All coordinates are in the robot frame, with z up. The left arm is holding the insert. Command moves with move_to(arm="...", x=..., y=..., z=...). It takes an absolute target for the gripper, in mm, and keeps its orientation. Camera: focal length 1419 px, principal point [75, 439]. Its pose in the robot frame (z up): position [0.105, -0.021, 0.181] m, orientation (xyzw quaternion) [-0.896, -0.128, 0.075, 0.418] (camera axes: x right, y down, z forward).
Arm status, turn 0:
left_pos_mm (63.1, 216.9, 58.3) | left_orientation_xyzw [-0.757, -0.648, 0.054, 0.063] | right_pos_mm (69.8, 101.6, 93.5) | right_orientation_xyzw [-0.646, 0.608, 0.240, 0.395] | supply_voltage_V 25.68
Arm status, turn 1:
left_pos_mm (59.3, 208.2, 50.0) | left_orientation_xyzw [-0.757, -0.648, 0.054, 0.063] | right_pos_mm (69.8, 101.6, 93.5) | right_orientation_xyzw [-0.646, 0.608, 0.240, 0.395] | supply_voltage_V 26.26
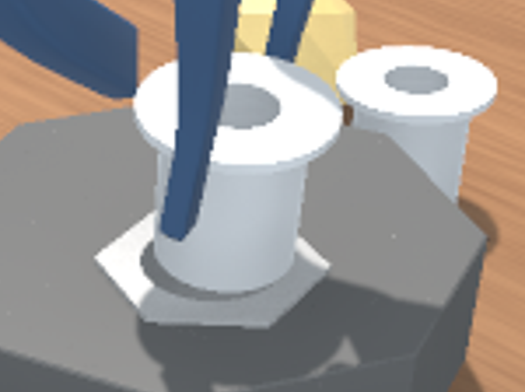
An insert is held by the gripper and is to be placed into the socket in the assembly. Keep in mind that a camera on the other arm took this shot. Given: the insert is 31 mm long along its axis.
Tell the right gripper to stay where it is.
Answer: move_to(arm="right", x=69.8, y=101.6, z=93.5)
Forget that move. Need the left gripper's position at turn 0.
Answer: (63.1, 216.9, 58.3)
